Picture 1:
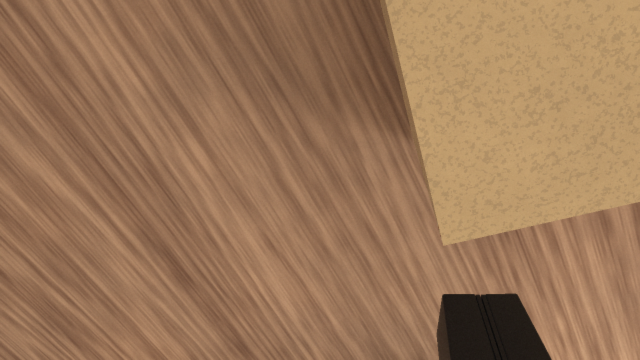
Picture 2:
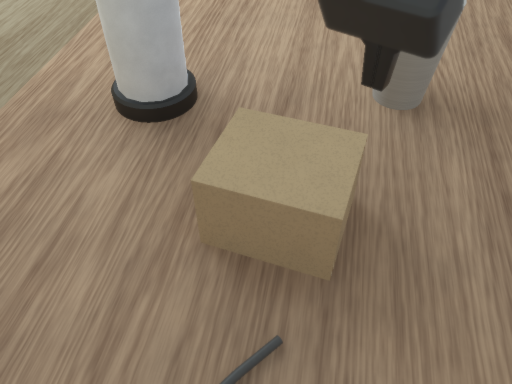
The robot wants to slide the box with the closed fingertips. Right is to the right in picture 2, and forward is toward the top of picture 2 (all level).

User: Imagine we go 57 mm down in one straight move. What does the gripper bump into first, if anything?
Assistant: Nothing
